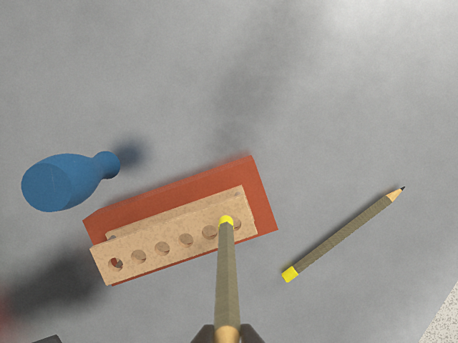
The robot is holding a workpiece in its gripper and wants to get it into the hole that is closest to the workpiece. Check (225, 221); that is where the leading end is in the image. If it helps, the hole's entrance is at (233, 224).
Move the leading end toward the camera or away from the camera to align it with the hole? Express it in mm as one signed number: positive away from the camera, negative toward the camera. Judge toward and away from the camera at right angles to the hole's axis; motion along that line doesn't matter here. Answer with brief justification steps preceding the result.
Leading end at (225, 221), hole at (233, 224)
Gap along the axis ≈ 5.1 mm
Pushed straight in, it lands at (225, 219)
Its miss has a component of 4.4 px toward the camera
Scale that way ≈ 1.27 px/mm
Offset = 4.4 / 1.27 = 3.5 mm
Final answer: +3.5

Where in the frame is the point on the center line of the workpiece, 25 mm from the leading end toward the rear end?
(225, 233)

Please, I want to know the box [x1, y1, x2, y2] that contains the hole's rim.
[225, 216, 241, 231]

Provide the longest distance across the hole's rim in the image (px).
15 px

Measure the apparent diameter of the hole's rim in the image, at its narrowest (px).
15 px

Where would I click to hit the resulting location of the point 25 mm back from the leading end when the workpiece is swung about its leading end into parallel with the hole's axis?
(225, 233)

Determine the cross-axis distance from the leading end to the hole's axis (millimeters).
6.7 mm
